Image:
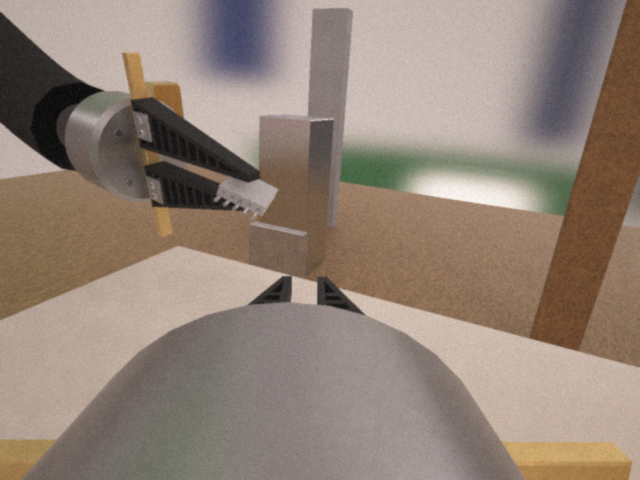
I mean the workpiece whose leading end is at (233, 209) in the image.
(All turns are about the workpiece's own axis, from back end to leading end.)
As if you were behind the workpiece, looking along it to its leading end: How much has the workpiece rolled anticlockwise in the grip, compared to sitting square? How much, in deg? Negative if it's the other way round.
23.9

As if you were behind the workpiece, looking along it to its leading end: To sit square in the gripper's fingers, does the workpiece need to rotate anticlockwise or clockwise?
Clockwise

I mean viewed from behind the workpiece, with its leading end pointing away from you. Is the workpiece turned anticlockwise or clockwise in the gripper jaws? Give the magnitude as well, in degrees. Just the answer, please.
Anticlockwise, 23.9 degrees

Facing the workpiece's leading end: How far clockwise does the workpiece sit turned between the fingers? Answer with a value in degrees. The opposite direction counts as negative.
23.9
